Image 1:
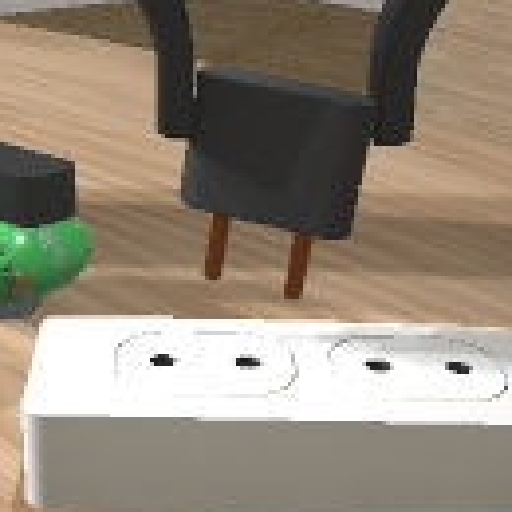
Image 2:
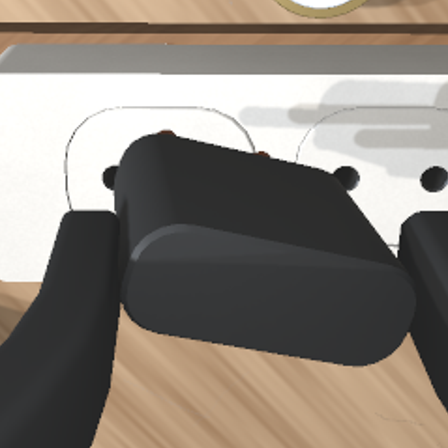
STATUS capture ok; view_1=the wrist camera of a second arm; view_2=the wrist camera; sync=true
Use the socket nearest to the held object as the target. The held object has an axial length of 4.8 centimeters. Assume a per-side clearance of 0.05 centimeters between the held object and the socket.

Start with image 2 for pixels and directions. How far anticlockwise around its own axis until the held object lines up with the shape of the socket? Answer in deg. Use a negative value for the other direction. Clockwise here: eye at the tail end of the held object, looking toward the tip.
16
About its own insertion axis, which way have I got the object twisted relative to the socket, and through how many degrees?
Clockwise, through 16 degrees.
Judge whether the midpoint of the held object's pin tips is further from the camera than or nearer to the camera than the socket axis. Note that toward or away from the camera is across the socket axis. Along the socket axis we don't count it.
Nearer
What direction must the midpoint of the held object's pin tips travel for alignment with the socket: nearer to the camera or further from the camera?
Further
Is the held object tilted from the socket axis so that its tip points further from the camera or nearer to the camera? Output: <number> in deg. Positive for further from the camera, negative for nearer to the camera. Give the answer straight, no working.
0
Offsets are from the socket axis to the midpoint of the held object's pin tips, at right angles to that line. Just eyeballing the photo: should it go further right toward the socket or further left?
It should go further left.
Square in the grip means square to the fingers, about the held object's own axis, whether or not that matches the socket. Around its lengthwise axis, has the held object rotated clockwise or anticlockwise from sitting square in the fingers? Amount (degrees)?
16° clockwise
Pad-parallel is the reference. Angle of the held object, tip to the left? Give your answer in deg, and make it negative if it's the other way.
7
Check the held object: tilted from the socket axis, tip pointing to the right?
No
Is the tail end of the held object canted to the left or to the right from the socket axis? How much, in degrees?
7° right
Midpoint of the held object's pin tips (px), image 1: (251, 287)
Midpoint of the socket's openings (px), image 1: (205, 361)
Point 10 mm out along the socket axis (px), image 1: (207, 320)
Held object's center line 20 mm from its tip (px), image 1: (266, 204)
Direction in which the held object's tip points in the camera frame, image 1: [-0.10, 0.87, 0.48]
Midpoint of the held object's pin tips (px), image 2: (213, 150)
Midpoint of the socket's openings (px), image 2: (160, 178)
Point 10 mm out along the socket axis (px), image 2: (159, 200)
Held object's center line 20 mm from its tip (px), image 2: (233, 199)
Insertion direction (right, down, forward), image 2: [0.01, -0.29, 0.96]
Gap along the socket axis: 13 mm
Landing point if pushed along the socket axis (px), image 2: (210, 124)
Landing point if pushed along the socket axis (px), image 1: (248, 338)
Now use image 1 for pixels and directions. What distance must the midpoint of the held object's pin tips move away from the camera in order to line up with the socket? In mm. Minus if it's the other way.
-13
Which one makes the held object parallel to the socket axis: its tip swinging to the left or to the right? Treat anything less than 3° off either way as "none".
Right
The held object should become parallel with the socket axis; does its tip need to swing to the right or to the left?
Right
